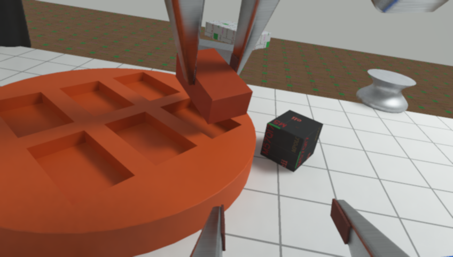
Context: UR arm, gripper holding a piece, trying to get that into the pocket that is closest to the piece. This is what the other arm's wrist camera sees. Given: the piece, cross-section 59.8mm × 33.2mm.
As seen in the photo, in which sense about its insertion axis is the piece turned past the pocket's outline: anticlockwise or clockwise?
clockwise
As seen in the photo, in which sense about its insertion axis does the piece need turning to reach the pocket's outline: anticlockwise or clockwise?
anticlockwise
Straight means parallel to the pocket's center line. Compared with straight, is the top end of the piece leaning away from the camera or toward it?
Toward
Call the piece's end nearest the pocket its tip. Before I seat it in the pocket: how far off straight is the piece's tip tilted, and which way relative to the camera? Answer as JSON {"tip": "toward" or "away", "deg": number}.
{"tip": "away", "deg": 14}
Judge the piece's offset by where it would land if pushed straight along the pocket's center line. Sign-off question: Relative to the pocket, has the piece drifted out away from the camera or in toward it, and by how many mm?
Out away from the camera, 3 mm
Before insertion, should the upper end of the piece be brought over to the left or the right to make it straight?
left
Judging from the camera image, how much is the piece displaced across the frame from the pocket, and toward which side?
6 mm toward the right
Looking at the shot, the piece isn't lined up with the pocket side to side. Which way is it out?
Right
